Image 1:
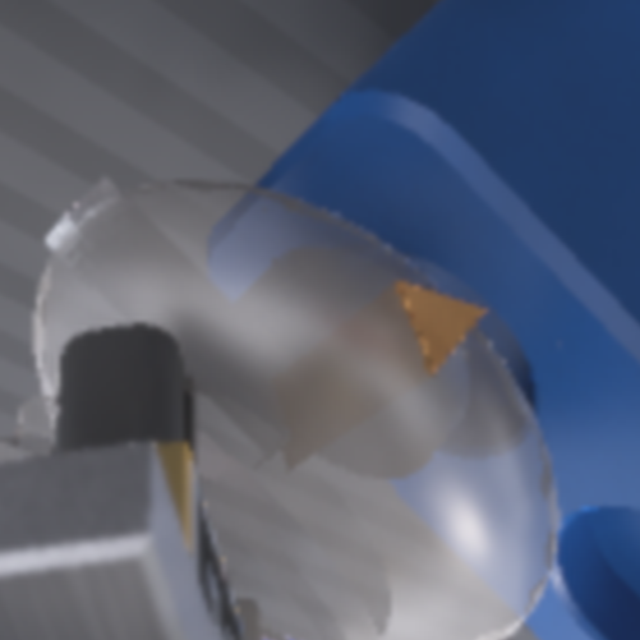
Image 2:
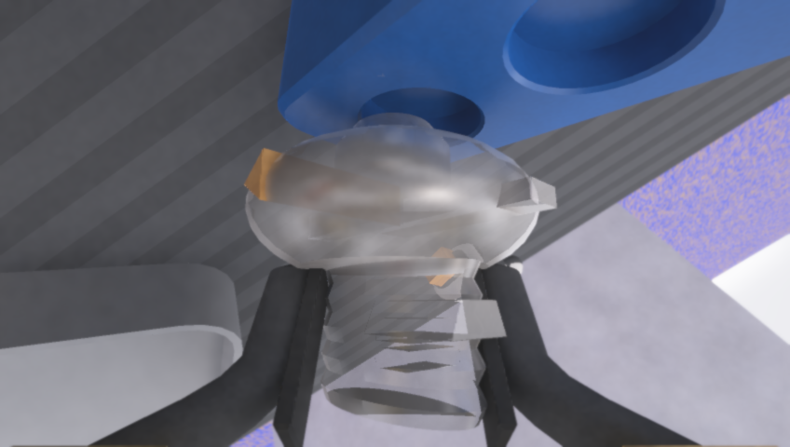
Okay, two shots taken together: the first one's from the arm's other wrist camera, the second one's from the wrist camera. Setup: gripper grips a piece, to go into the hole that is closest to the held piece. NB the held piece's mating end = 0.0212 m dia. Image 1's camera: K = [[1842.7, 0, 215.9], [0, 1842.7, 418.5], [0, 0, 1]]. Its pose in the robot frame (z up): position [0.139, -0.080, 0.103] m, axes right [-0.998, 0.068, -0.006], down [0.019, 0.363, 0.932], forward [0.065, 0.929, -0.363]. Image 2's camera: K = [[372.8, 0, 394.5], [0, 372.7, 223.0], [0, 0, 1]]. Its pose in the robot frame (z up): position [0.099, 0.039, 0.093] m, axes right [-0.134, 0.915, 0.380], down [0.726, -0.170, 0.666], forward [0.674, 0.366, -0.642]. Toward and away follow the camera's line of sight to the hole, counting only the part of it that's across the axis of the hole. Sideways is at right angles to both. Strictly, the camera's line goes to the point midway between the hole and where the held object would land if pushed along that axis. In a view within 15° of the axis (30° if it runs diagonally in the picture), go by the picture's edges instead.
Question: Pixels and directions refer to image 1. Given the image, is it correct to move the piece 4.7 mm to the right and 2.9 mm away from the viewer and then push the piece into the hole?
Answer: Not yet. Tilt the piece's back end 3° toward the viewer, pivoting on its leading end. Then make that move, and guide it straight in.
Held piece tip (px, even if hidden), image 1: [390, 312]
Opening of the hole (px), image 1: [422, 356]
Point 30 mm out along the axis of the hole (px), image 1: [223, 579]
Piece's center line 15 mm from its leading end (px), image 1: [293, 425]
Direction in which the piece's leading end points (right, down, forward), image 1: [0.58, -0.66, 0.48]
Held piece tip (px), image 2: [392, 132]
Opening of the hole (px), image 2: [420, 123]
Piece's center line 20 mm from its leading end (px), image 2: [392, 236]
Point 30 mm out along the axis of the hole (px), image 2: [412, 288]
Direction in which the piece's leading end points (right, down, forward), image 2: [0.00, -0.98, 0.22]
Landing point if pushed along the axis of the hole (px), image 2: [393, 127]
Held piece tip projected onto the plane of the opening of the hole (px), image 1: [396, 306]

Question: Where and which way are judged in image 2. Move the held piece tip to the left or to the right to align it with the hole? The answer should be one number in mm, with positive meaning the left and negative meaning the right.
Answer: -5.1

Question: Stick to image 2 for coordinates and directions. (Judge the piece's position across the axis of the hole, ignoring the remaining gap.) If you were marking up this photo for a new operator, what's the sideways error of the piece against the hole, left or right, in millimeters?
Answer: Left, 5.1 mm
